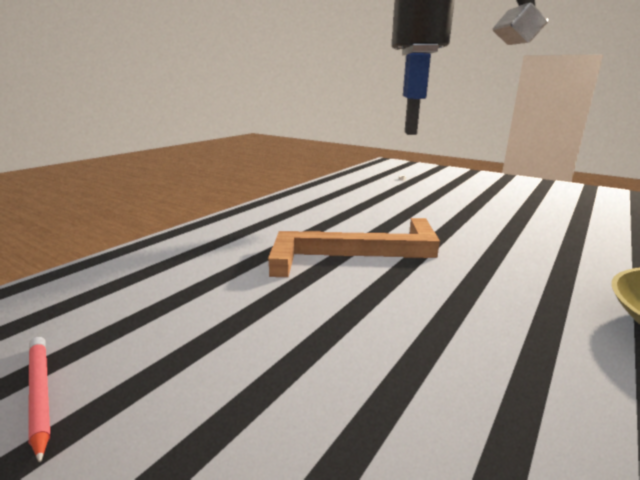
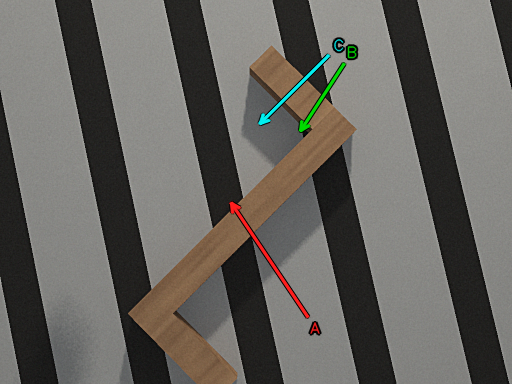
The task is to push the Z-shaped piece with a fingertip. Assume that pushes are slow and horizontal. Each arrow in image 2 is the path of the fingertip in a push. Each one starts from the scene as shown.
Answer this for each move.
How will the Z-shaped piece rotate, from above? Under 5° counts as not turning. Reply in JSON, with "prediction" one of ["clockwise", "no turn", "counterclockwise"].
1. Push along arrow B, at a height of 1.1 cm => {"prediction": "no turn"}
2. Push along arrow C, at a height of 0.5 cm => {"prediction": "counterclockwise"}
